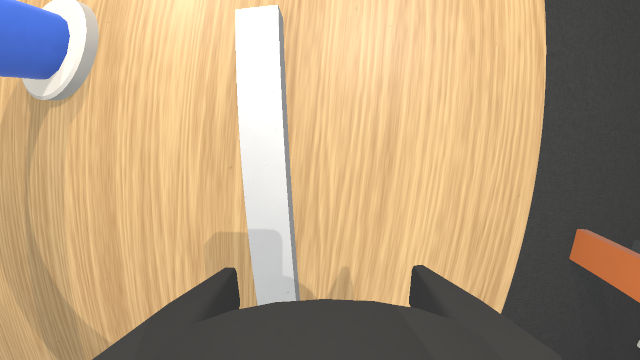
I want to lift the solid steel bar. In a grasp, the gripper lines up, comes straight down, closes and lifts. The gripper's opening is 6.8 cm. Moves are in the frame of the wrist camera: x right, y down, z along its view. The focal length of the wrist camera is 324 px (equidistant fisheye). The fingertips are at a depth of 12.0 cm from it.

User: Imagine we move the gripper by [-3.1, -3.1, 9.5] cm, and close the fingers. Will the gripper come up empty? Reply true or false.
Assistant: false
